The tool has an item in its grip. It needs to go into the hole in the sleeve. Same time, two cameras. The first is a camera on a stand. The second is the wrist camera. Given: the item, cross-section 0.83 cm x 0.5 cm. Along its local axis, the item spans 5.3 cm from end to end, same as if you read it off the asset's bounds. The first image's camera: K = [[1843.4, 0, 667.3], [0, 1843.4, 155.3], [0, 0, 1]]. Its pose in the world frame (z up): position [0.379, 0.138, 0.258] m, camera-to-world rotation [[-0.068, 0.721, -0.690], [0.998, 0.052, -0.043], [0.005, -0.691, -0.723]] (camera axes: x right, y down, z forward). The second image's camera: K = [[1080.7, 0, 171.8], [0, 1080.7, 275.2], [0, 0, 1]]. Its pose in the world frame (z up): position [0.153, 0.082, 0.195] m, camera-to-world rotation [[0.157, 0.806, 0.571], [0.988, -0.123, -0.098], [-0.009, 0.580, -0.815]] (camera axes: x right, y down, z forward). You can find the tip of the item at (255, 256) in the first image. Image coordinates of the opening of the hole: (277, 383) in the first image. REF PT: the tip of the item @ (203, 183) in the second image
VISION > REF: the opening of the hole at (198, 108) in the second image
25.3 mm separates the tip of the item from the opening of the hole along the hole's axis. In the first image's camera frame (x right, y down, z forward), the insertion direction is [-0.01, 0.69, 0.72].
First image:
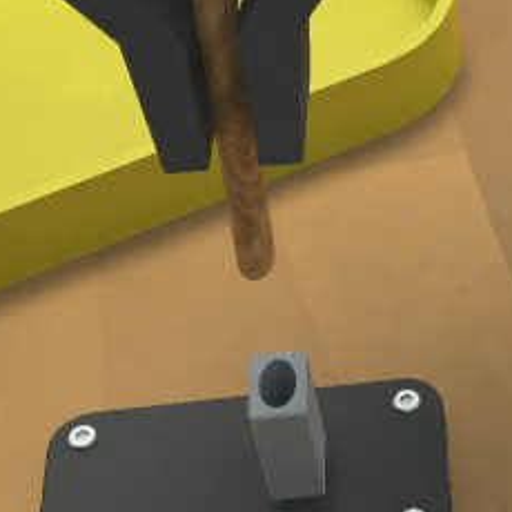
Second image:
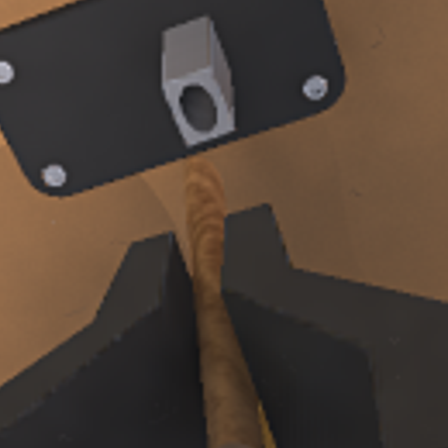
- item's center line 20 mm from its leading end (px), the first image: (239, 150)
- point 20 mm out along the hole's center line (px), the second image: (200, 175)
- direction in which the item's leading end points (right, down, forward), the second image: [-0.04, -0.56, 0.83]
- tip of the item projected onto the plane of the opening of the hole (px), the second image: (200, 97)
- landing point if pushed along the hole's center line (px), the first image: (283, 373)
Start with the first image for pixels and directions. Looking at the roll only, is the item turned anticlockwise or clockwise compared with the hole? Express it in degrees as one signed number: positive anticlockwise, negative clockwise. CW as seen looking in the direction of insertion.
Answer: -2
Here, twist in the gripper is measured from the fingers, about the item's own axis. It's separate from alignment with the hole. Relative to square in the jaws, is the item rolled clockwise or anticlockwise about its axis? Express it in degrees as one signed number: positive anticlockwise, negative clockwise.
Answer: 0
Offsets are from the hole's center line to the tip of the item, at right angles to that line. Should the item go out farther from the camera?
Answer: No
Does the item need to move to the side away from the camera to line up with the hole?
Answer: No
